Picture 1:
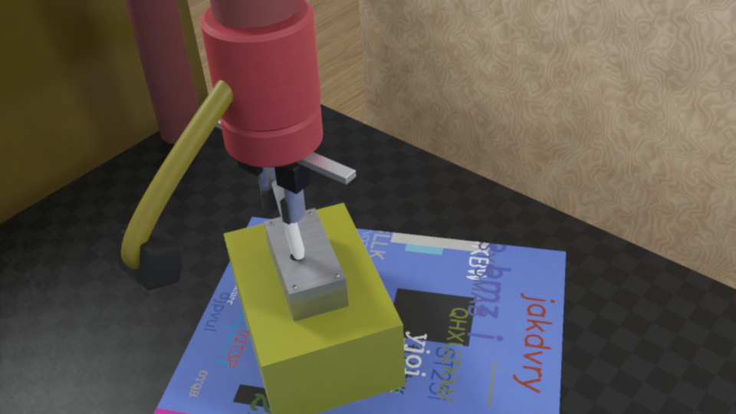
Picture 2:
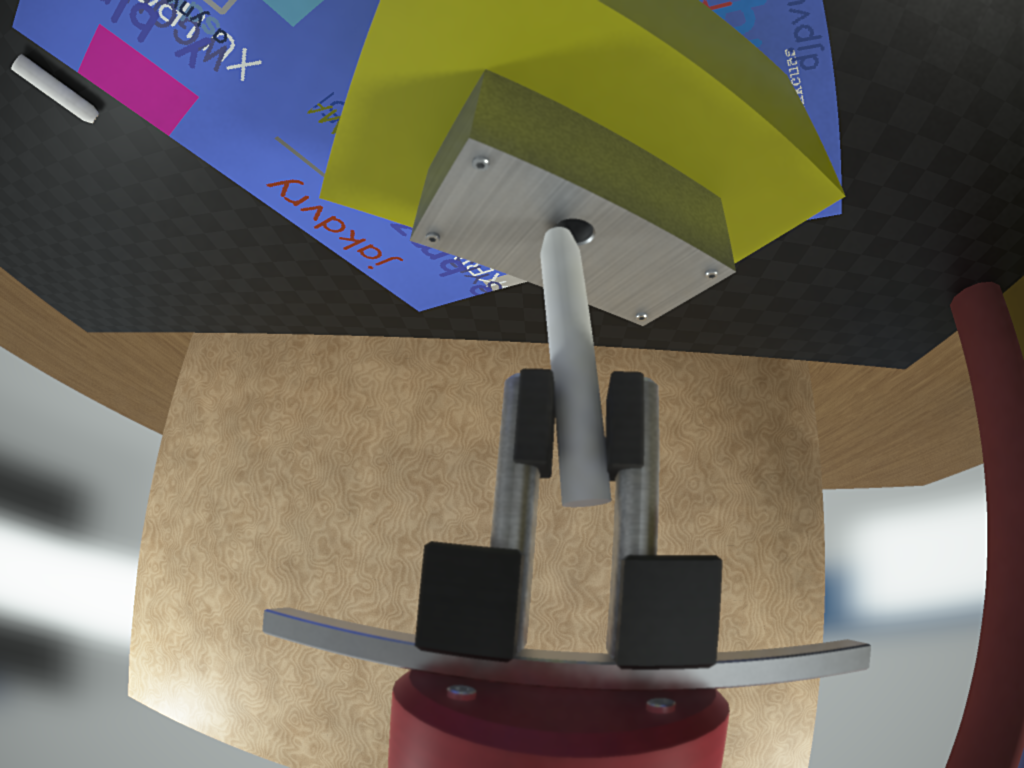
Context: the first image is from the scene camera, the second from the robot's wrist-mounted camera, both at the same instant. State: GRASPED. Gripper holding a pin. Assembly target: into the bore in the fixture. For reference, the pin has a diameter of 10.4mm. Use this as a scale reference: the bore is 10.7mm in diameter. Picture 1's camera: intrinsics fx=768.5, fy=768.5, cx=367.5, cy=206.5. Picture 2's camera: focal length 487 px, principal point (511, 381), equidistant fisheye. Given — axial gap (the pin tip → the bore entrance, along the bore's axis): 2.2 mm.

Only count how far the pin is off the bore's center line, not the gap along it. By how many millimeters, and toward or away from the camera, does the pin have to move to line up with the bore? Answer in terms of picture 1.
4.0 mm away from the camera.
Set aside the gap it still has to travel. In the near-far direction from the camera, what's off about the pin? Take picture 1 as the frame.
It's too near the camera.
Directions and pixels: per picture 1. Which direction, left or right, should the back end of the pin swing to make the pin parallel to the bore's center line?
right
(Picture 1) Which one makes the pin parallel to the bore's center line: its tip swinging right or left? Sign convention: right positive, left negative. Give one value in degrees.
-5
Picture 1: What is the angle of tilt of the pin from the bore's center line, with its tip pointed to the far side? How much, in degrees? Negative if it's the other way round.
-5
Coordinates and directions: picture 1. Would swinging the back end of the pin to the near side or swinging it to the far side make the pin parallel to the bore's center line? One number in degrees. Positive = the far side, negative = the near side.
-5
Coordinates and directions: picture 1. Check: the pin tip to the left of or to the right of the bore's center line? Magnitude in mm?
1.8 mm right
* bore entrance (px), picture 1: (296, 255)
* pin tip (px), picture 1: (299, 256)
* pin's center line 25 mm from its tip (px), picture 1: (292, 231)
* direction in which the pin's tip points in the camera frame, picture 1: [0.16, 0.79, 0.59]
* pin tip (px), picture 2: (557, 235)
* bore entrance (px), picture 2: (573, 232)
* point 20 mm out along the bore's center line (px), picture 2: (572, 293)
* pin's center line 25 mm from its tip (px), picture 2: (567, 314)
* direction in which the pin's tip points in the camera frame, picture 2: [-0.05, -0.92, 0.39]
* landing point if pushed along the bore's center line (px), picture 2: (558, 229)
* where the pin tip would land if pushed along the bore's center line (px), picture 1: (299, 258)
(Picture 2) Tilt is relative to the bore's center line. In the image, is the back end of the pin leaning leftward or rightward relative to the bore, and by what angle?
Rightward, 7°
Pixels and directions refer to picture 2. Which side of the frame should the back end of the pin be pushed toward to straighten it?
Left
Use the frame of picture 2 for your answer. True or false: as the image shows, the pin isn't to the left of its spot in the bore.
False
